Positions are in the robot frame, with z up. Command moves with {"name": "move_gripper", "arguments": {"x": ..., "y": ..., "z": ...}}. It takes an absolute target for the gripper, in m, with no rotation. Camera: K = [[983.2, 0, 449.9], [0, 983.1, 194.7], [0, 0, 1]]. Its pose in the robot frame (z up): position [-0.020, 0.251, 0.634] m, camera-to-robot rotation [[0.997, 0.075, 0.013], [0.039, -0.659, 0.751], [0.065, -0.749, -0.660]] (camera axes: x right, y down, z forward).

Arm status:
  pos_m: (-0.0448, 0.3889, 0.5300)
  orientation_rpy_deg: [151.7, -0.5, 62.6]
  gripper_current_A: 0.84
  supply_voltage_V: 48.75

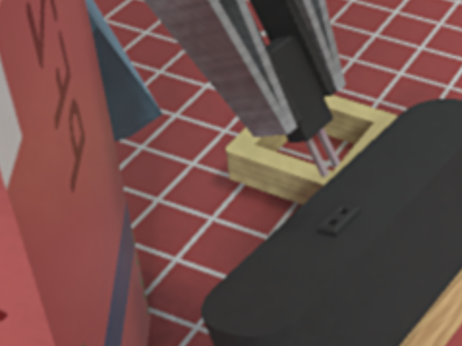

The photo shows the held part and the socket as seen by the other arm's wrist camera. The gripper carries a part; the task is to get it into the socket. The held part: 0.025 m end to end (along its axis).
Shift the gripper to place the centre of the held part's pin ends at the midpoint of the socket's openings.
{"name": "move_gripper", "arguments": {"x": -0.0431, "y": 0.3843, "z": 0.5231}}

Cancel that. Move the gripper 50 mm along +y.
{"name": "move_gripper", "arguments": {"x": -0.0448, "y": 0.4389, "z": 0.5300}}

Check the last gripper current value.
0.84 A
